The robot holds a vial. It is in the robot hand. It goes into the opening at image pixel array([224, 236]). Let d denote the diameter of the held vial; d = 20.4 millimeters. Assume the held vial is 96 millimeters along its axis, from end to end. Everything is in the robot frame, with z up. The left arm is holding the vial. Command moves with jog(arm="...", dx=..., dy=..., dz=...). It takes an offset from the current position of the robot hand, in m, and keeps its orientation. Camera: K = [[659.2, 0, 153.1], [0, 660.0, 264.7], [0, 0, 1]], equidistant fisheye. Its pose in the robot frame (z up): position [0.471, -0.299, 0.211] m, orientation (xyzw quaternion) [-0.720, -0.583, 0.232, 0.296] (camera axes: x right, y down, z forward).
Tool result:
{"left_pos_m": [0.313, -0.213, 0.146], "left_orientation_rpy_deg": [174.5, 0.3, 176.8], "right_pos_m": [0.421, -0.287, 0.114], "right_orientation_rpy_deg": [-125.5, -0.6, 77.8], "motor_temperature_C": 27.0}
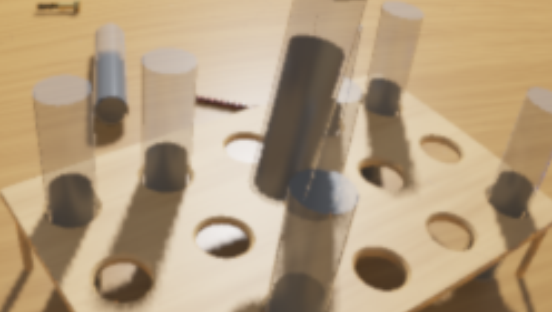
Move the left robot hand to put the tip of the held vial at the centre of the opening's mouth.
jog(arm="left", dx=-0.009, dy=-0.014, dz=-0.028)

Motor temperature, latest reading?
27.0 C

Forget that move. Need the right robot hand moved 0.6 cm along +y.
jog(arm="right", dx=0.000, dy=0.006, dz=0.000)
